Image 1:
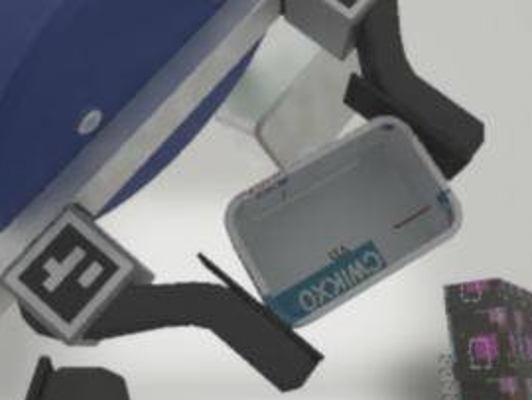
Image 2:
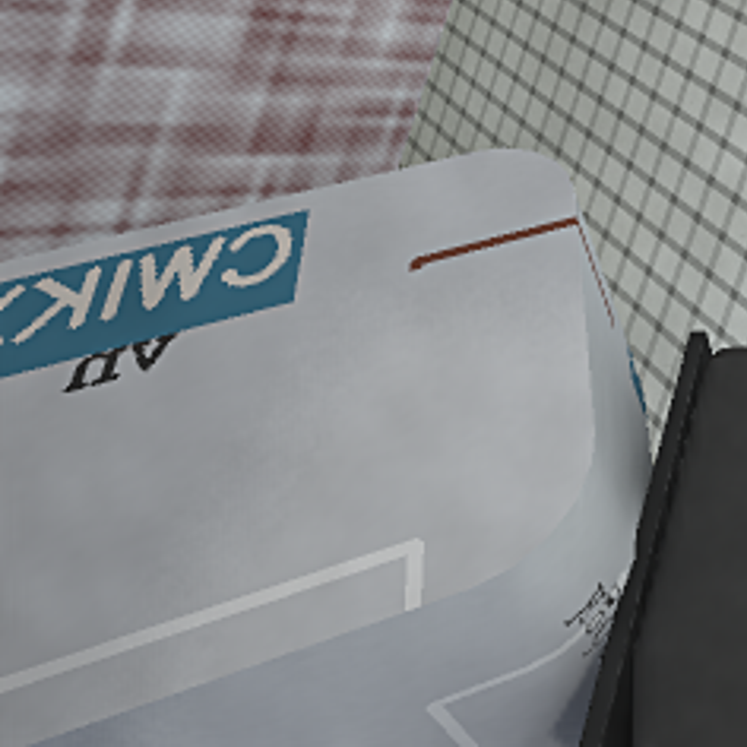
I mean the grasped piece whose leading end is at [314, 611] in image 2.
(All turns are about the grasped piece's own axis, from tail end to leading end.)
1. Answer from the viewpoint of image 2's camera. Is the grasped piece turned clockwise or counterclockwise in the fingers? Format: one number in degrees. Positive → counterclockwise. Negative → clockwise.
+21
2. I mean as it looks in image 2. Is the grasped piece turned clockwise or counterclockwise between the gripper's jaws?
Counterclockwise
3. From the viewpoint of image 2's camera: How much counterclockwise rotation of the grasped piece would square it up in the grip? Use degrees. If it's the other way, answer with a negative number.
-21
